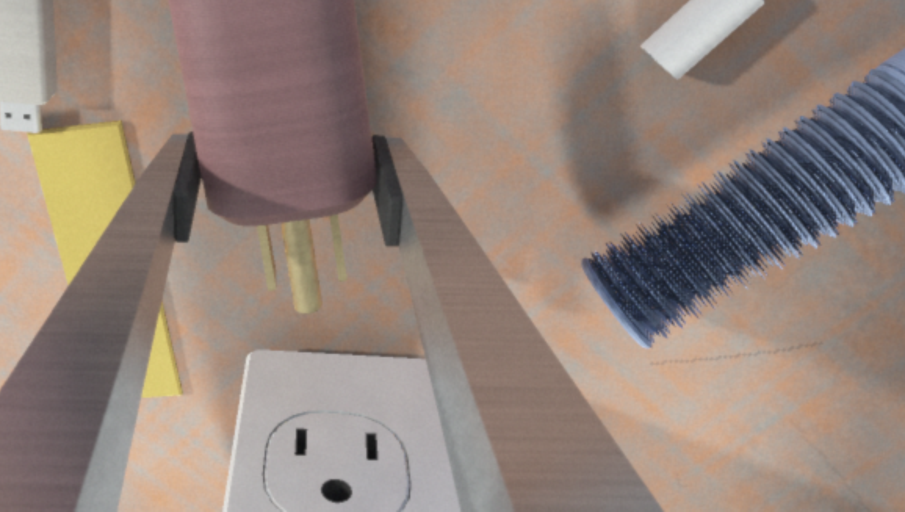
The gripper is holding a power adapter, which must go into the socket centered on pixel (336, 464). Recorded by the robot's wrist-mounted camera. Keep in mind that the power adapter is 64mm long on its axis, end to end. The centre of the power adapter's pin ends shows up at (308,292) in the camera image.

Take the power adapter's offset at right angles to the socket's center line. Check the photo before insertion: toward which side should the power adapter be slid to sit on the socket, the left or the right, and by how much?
The right, 6.4 mm
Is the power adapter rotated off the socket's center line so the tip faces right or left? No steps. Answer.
Right
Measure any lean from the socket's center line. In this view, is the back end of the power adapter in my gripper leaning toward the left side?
Yes
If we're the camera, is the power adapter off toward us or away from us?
away from us
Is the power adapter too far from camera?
Yes
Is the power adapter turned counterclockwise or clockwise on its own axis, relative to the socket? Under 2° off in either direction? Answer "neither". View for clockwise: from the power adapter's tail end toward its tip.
Counterclockwise
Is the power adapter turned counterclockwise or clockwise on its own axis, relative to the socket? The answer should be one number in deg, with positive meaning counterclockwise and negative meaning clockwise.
3
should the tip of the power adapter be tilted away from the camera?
yes
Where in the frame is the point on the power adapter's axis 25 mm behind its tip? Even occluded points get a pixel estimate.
(286,158)
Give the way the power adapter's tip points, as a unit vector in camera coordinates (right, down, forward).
[0.16, 0.95, 0.28]
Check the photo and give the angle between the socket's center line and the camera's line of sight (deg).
47°
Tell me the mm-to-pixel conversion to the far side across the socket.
4.2
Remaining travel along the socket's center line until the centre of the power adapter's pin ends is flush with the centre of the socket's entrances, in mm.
27.7 mm
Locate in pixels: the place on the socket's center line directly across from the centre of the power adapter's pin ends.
(344,332)
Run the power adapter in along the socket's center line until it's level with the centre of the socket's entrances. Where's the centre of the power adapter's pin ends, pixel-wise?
(303,418)
